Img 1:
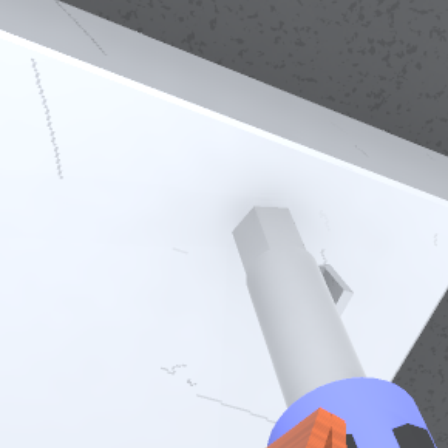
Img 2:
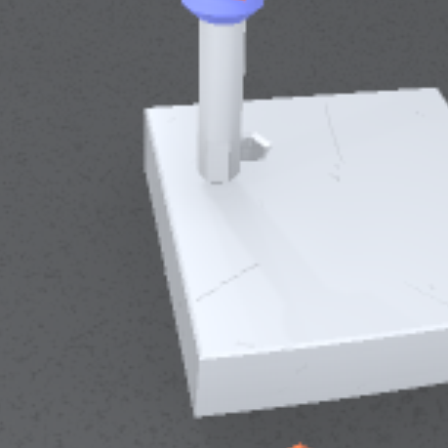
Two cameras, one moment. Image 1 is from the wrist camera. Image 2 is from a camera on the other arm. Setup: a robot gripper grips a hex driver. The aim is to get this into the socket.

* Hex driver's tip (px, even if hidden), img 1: (265, 230)
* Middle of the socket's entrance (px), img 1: (310, 299)
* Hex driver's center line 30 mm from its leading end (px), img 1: (325, 388)
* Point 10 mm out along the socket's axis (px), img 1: (320, 344)
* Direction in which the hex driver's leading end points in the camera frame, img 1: [-0.29, -0.54, 0.79]
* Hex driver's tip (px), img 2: (218, 174)
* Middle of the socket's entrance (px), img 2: (245, 146)
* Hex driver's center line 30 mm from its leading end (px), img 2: (222, 37)
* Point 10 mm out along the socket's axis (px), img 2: (249, 107)
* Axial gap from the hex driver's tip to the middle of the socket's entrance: 0.15 cm
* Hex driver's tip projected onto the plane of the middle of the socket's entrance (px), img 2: (217, 179)
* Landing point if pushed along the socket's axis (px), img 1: (264, 224)

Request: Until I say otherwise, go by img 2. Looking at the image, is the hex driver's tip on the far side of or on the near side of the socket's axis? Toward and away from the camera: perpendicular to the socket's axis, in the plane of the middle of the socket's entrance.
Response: Near side

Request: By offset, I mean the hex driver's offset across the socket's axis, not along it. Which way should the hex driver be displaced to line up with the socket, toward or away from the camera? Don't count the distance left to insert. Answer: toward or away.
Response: away

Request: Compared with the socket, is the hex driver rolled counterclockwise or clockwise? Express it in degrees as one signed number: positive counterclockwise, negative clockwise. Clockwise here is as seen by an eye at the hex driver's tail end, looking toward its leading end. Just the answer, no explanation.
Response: -15

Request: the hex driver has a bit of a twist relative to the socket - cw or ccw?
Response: cw

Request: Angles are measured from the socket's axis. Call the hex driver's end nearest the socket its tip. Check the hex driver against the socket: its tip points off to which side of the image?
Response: Right

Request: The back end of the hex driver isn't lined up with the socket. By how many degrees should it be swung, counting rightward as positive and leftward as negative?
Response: +2°

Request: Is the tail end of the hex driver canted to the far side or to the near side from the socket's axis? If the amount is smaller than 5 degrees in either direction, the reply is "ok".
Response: Far side

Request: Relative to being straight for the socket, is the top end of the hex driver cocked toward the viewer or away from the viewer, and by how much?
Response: Away from the viewer, 6°
